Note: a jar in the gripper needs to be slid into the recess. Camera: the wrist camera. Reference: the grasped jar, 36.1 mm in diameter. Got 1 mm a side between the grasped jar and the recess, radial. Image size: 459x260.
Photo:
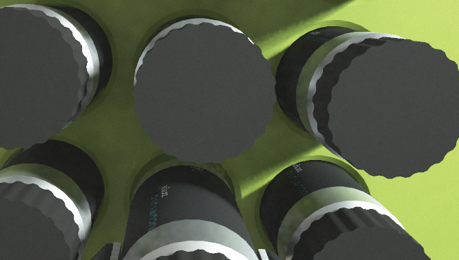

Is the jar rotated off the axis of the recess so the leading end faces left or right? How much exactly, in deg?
1 degree left
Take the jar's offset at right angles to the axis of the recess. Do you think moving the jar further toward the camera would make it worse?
No
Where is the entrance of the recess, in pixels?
(182, 202)
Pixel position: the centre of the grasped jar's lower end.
(182, 206)
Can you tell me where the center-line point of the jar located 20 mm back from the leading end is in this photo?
(185, 231)
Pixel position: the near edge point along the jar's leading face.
(179, 162)
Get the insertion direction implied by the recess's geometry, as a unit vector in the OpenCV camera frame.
[0.00, -0.17, 0.99]
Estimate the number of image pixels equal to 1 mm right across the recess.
2.8
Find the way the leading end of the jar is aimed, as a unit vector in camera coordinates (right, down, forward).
[-0.01, -0.16, 0.99]
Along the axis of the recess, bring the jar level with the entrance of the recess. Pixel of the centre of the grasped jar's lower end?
(182, 204)
